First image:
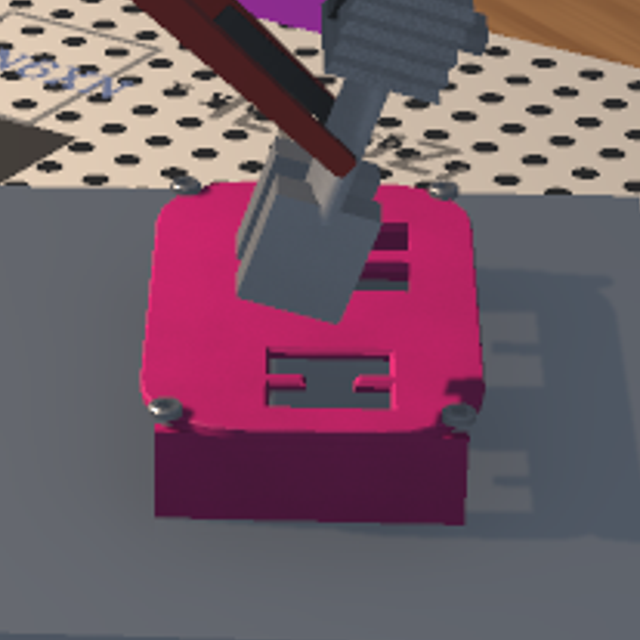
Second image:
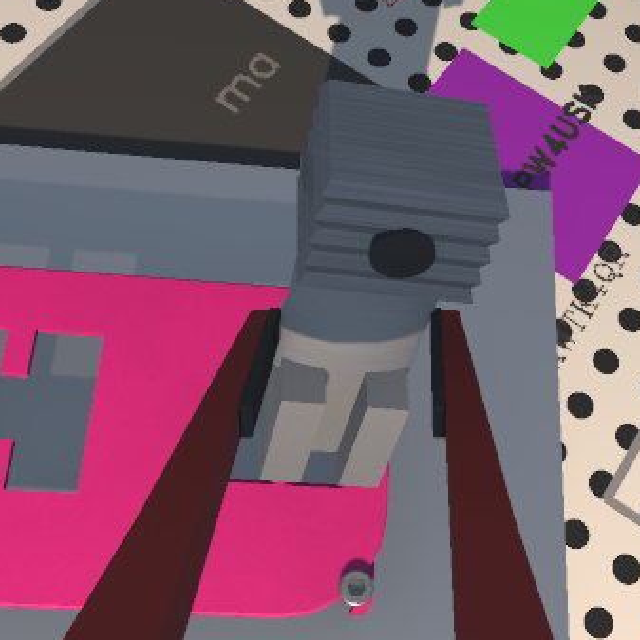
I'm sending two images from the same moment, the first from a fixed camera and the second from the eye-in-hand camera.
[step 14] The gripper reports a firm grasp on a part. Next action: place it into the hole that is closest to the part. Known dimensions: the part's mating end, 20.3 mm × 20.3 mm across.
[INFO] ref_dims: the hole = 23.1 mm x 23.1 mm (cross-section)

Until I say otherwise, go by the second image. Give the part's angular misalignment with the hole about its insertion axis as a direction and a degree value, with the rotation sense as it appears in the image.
anticlockwise 3 deg

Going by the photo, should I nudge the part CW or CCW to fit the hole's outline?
Nudge it 3° CW.

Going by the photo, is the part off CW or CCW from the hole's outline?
It's off 3° CCW.

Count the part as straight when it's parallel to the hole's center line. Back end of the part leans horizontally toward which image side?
Right

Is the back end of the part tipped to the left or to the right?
right

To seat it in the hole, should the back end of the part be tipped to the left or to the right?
left

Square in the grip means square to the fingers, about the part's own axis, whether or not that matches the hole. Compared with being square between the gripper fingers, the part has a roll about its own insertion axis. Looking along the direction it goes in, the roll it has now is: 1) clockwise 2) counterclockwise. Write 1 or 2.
2

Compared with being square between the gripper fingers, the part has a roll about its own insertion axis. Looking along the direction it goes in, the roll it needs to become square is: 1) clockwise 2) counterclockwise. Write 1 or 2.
1

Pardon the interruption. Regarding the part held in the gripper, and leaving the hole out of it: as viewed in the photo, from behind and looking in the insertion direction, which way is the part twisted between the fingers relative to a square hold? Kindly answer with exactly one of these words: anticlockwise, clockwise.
anticlockwise

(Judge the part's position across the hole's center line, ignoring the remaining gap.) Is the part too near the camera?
Yes

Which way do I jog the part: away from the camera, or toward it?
away

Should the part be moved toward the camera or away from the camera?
away from the camera

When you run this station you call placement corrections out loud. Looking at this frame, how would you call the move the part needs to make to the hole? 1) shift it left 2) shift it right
1

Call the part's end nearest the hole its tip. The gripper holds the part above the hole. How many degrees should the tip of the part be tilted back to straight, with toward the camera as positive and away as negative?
-18°

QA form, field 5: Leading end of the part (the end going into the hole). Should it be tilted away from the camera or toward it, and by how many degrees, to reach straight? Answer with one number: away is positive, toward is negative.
18°

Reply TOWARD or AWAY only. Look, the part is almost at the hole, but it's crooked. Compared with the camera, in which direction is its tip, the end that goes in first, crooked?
TOWARD
